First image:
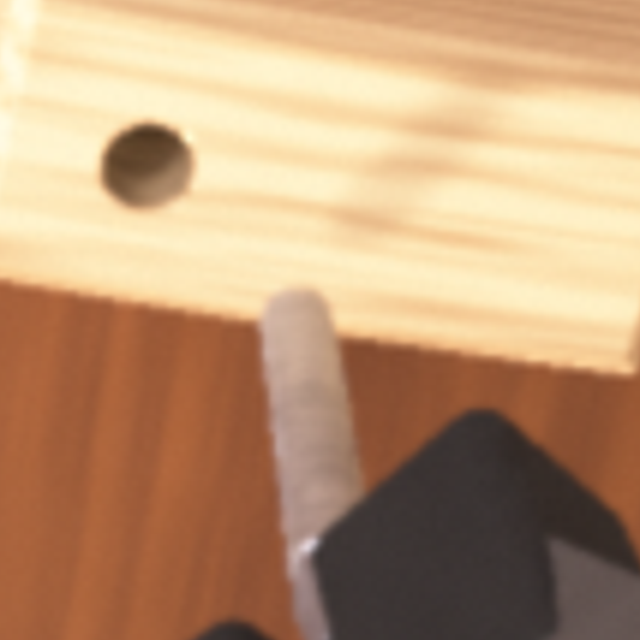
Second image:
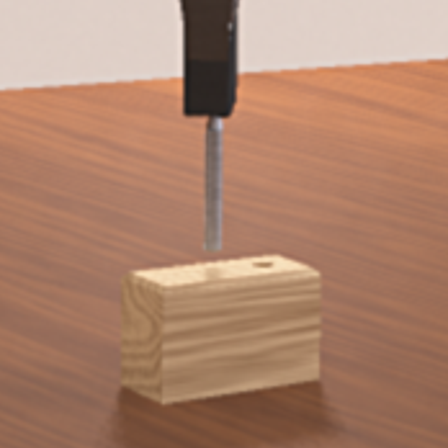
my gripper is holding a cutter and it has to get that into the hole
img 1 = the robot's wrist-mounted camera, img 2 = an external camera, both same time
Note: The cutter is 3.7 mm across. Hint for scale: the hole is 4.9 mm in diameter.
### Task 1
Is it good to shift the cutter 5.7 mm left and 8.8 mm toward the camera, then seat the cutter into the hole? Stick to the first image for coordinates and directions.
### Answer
Not yet. Swing the cutter's tail end 2.8° right, pivoting on its leading end. Then make that move, and push it straight in.
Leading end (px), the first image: (295, 314)
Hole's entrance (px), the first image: (148, 167)
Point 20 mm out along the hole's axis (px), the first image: (174, 322)
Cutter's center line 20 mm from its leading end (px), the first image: (323, 503)
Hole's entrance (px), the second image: (262, 264)
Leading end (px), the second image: (212, 250)
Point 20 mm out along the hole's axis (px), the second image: (264, 172)
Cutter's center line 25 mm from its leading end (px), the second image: (214, 134)
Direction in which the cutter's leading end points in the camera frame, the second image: [-0.05, 0.99, 0.14]
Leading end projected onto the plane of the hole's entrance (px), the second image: (212, 263)
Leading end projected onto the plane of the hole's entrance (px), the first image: (290, 292)
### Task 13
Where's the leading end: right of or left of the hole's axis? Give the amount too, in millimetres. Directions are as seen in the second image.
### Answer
Left, 10.4 mm
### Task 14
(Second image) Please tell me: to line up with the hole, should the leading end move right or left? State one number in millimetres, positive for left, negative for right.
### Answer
-10.4
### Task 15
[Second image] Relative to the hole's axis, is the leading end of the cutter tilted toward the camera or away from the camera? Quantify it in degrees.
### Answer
Toward, 3.3°
